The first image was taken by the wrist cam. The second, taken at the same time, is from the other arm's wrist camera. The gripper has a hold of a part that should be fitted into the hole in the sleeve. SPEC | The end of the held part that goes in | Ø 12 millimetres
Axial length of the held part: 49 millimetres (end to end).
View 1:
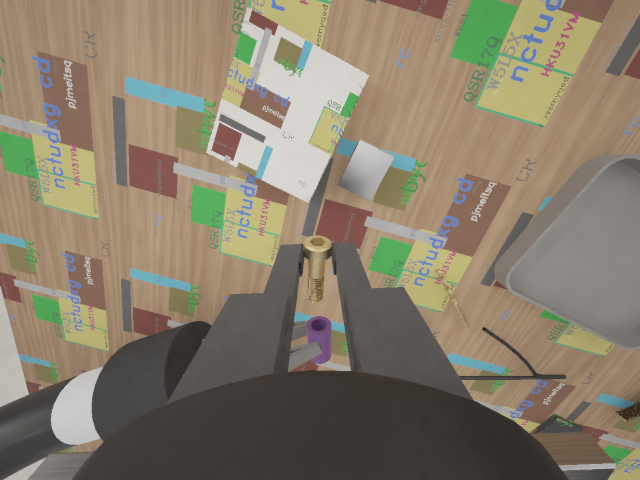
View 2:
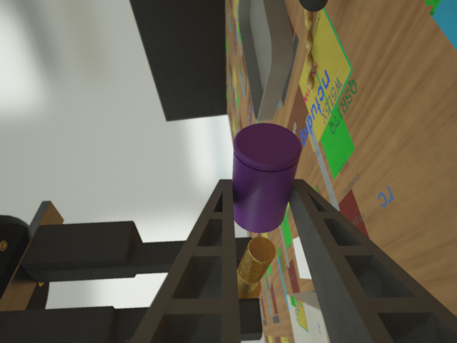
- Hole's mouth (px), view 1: [319, 324]
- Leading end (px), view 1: [315, 297]
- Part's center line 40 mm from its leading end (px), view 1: [317, 253]
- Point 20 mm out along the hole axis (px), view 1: [318, 303]
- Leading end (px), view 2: [262, 248]
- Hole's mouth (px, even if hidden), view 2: [257, 210]
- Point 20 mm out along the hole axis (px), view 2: [253, 239]
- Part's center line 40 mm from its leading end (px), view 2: [243, 284]
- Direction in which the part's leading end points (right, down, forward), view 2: [0.15, -0.65, -0.74]
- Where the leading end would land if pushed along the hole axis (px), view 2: [268, 215]
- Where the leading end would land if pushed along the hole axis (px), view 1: [315, 321]
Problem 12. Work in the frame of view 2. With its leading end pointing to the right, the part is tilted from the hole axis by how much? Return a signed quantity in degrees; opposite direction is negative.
+8.1
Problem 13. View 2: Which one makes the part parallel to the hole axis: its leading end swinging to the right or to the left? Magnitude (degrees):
Left, 8.1°
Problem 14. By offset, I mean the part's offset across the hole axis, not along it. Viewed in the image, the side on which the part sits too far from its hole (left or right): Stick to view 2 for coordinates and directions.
Right
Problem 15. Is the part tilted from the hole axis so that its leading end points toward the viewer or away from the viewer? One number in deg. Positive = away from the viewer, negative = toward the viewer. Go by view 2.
-1.4
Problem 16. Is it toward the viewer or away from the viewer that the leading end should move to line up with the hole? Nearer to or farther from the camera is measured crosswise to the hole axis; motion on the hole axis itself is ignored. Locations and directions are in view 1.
Toward
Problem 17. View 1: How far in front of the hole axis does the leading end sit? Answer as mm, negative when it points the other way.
-3.6
